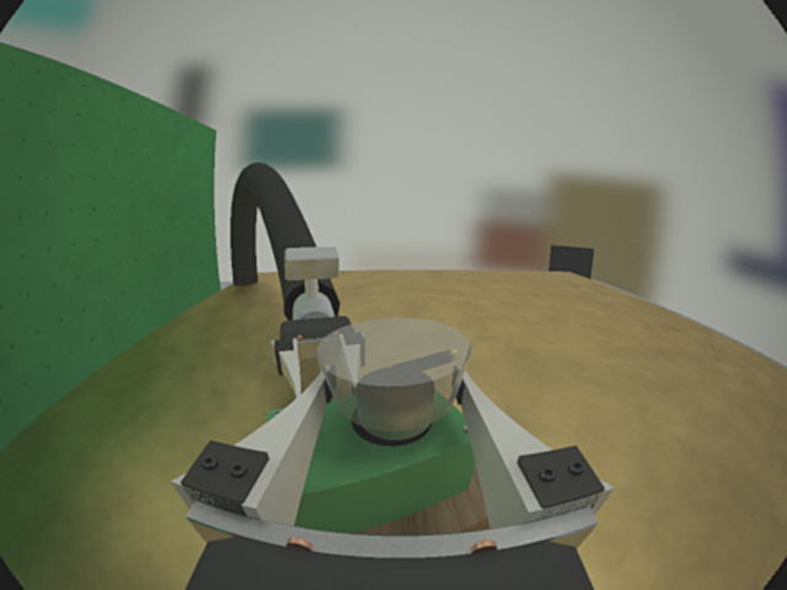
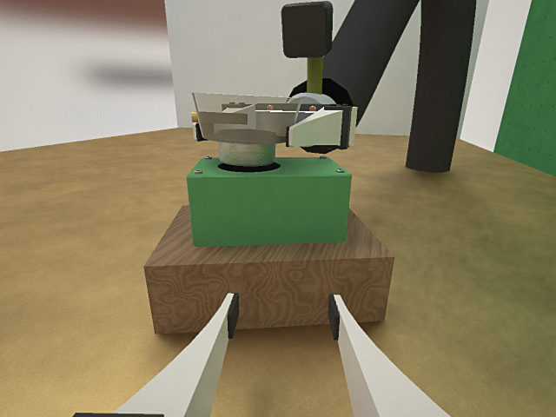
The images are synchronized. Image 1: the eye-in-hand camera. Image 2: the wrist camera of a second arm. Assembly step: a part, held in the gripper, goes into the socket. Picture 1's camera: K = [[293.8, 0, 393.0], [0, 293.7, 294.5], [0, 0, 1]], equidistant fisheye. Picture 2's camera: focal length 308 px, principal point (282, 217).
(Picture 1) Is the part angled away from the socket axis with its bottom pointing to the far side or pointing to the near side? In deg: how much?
0 degrees
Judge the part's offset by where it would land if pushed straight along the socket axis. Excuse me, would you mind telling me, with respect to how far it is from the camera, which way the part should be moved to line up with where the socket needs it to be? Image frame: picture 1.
Farther from the camera
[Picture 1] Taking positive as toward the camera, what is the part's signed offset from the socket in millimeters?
+1 mm
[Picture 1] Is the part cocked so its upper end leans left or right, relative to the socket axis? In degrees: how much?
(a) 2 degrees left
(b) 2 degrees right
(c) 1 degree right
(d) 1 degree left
a
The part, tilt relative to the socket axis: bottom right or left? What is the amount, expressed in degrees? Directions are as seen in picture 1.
right, 2 degrees
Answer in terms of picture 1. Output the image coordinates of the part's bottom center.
(396, 416)
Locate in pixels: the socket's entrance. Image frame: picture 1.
(391, 418)
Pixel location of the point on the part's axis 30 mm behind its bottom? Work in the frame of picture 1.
(394, 355)
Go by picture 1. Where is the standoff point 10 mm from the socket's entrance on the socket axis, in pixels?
(391, 400)
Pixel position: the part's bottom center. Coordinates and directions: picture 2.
(247, 160)
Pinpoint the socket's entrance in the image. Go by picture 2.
(249, 165)
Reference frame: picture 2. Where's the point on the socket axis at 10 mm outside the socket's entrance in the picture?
(249, 147)
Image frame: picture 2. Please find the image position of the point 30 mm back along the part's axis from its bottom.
(247, 104)
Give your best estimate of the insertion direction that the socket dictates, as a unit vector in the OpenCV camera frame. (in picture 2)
[-0.01, 0.94, 0.35]
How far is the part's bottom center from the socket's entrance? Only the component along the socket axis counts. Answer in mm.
2 mm
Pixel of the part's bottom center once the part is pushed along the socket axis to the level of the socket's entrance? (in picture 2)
(247, 164)
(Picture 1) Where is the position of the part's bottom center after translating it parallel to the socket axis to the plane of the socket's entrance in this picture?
(395, 420)
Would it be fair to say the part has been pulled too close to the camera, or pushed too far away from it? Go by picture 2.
pushed
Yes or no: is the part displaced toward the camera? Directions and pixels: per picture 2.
No
